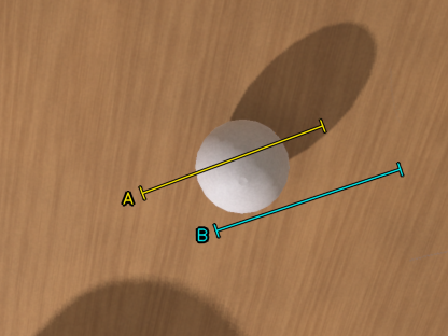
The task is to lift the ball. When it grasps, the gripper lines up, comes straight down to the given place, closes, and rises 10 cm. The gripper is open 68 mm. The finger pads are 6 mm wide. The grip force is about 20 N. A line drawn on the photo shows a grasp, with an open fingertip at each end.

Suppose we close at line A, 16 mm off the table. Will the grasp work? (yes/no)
yes
